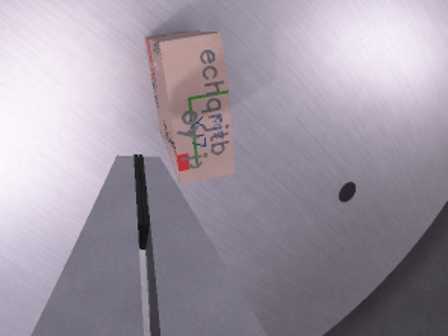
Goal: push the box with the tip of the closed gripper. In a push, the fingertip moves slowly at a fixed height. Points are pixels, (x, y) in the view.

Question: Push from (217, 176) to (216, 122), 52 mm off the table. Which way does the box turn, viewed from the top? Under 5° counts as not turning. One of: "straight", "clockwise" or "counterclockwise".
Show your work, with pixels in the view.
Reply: In the view, it goes mostly up.
The center of mass is at (184, 95). Projected to the push's height, it's at (188, 99).
The push's line passes right of the center of mass.
Pushing up, right of the center of mass, turns it counterclockwise.
Answer: counterclockwise
